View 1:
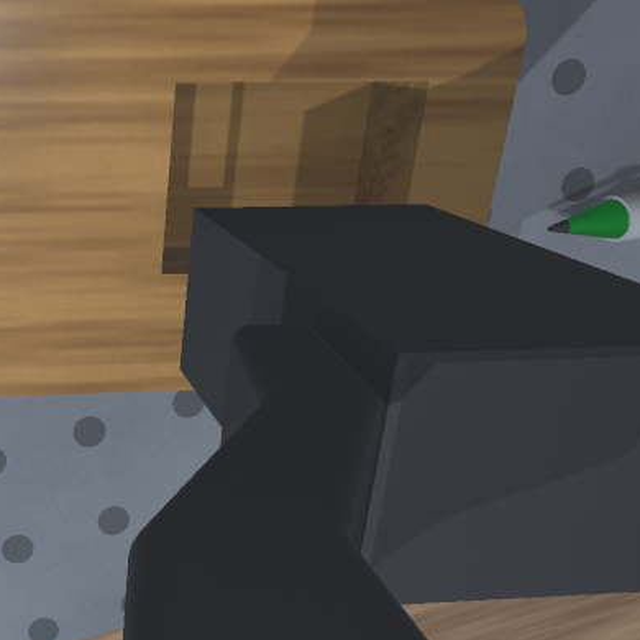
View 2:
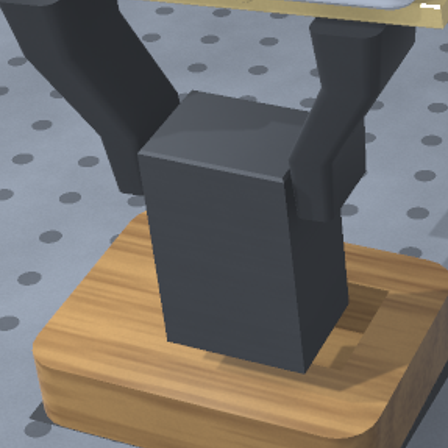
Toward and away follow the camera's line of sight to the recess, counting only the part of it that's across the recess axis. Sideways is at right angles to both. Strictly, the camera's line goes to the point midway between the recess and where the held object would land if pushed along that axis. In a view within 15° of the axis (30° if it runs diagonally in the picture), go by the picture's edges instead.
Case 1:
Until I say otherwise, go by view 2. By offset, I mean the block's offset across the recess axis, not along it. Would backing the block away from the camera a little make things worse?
No

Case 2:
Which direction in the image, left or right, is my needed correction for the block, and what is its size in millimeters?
Right, 9 mm
